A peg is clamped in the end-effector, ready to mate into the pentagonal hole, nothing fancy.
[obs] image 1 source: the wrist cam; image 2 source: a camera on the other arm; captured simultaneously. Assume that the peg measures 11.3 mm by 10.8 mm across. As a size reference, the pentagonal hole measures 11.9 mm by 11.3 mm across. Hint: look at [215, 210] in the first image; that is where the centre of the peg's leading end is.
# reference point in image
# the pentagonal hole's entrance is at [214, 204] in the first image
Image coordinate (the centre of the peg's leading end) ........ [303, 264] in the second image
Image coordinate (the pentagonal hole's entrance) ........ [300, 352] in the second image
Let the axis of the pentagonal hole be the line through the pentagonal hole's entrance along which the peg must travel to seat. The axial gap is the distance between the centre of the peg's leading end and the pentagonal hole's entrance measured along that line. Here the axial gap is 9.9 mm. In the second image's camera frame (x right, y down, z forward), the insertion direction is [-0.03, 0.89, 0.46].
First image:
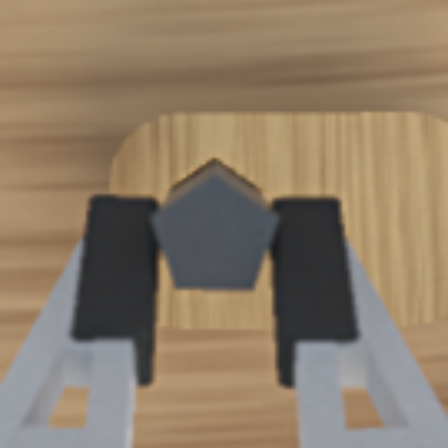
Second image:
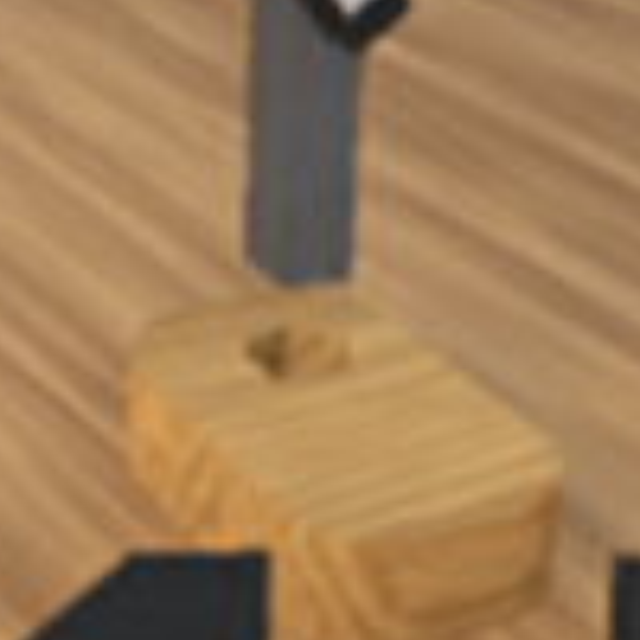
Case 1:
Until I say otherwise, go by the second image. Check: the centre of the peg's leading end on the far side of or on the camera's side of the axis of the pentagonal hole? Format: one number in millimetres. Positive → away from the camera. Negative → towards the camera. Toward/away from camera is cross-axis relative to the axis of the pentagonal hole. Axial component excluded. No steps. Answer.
-0.2
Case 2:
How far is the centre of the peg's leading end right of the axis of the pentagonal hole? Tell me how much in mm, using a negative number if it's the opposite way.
0.0
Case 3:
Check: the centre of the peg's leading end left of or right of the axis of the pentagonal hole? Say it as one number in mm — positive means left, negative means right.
0.0
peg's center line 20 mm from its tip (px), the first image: [215, 222]
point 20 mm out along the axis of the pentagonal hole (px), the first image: [214, 215]
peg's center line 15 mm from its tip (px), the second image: [308, 121]
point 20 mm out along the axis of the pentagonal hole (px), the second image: [307, 168]
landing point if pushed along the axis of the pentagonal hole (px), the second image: [300, 352]
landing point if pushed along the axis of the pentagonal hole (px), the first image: [215, 205]
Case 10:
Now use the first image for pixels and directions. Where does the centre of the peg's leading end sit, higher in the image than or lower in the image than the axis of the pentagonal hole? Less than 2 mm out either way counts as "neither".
neither
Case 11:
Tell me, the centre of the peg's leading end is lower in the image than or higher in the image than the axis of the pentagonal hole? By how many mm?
0.1 mm lower
